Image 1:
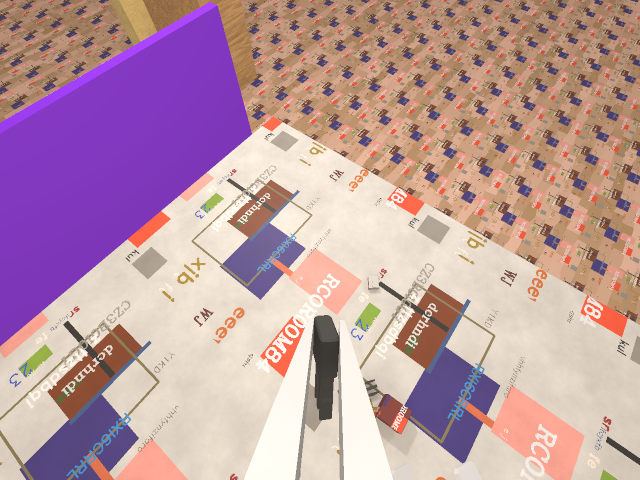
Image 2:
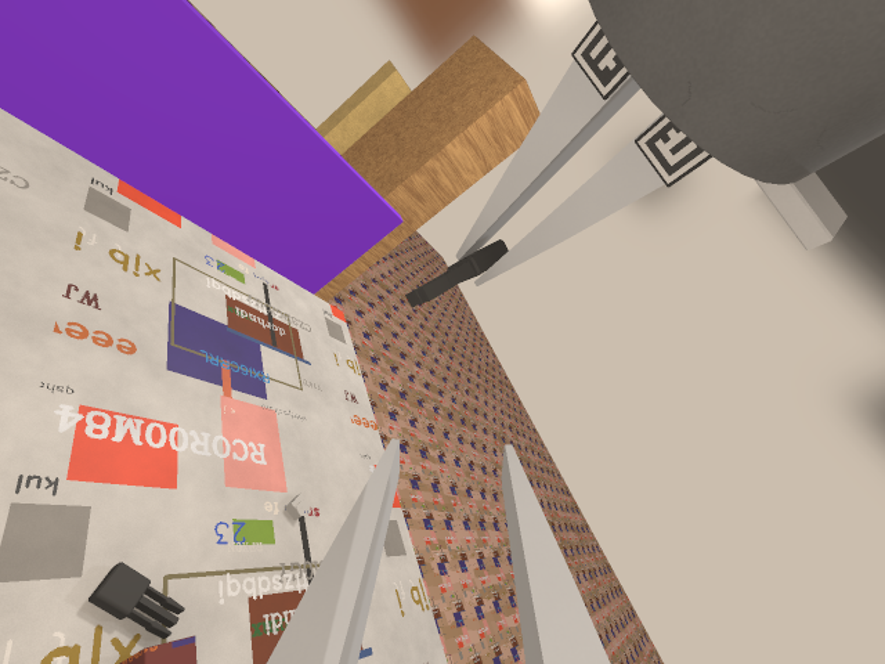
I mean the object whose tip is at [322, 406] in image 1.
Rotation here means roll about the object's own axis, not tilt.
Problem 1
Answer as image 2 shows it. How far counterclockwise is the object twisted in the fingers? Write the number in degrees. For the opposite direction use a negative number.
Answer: -13

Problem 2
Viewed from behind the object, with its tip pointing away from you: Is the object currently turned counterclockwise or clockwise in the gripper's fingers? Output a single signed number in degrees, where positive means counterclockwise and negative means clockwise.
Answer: 13

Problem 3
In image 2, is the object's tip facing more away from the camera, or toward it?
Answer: Toward
